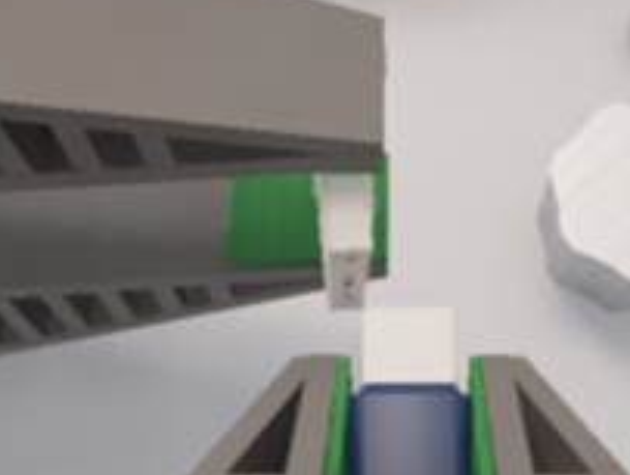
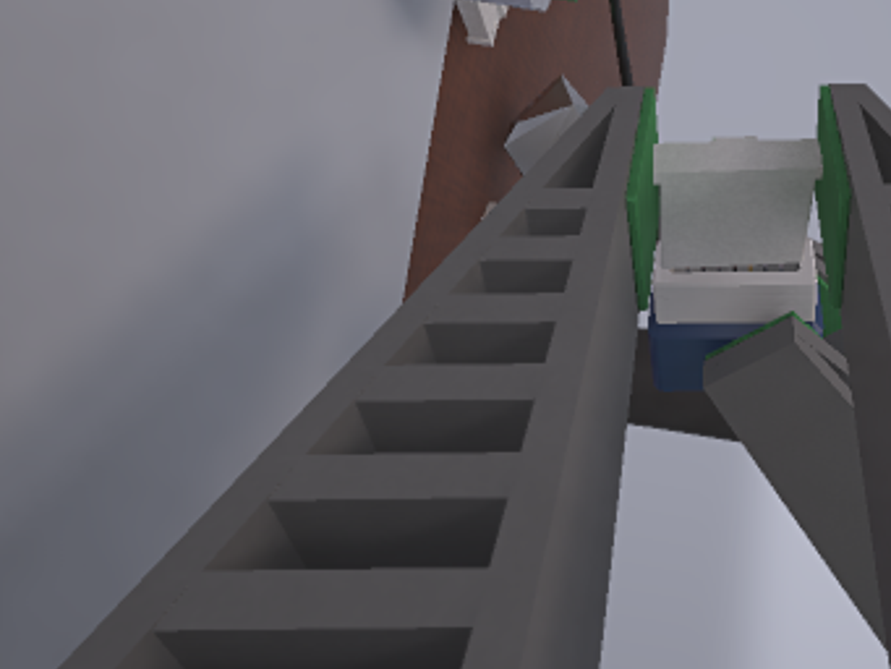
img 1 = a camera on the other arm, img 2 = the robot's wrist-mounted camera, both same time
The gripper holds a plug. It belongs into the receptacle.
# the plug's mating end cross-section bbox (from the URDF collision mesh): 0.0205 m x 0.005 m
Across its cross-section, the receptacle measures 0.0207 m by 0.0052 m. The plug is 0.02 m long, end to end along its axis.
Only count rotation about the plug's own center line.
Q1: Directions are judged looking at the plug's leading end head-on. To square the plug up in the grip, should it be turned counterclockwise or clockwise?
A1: counterclockwise
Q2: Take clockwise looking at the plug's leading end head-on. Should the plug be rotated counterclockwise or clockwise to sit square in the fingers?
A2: counterclockwise
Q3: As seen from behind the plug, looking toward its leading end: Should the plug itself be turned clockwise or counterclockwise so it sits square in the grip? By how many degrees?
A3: clockwise, 5°
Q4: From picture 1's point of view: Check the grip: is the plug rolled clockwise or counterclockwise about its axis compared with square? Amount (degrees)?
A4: clockwise, 5°
